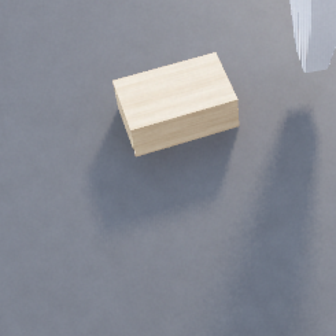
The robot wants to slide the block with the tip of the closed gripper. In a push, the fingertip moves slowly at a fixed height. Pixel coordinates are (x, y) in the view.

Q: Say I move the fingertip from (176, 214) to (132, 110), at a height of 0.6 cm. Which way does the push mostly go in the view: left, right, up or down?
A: up

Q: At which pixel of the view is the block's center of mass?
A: (176, 103)

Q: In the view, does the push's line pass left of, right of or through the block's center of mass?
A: Left of it

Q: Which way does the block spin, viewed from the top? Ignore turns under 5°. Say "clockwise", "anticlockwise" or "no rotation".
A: clockwise
